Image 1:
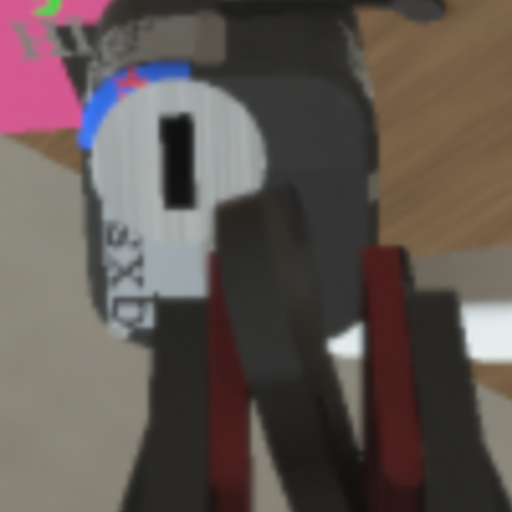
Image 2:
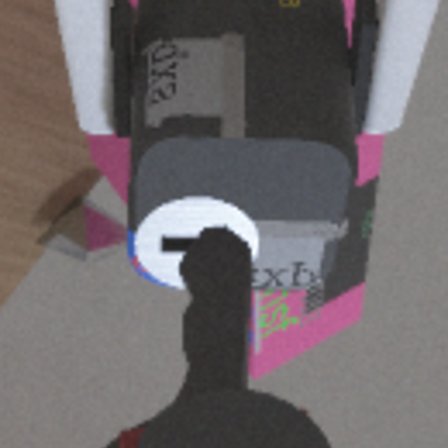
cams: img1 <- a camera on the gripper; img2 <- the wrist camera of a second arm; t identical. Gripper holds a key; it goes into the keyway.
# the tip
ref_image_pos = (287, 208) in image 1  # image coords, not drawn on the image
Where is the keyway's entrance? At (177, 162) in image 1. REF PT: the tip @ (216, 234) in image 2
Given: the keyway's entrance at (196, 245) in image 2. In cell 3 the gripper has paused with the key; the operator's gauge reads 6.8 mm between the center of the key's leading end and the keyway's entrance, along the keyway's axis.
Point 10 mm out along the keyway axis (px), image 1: (175, 208)
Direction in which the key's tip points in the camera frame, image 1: [0.00, -0.35, 0.94]
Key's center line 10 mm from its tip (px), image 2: (211, 308)
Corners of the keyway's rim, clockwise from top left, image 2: (161, 234), (233, 237), (231, 255), (160, 252)
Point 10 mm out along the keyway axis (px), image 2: (196, 314)
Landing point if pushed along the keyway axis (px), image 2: (215, 186)
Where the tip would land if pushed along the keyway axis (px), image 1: (285, 176)

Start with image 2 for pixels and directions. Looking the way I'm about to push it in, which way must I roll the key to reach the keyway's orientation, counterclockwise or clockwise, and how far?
Clockwise, 16°.

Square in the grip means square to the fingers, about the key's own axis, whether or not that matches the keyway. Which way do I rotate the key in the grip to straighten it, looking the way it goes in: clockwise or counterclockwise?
clockwise

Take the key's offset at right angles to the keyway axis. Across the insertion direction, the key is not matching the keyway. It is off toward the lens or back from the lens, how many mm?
Toward the lens, 8.1 mm.

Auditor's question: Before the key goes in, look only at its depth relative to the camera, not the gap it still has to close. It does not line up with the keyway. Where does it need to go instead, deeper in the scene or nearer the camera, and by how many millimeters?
Deeper in the scene, 8.1 mm

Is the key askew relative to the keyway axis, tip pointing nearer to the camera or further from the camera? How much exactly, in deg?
0°
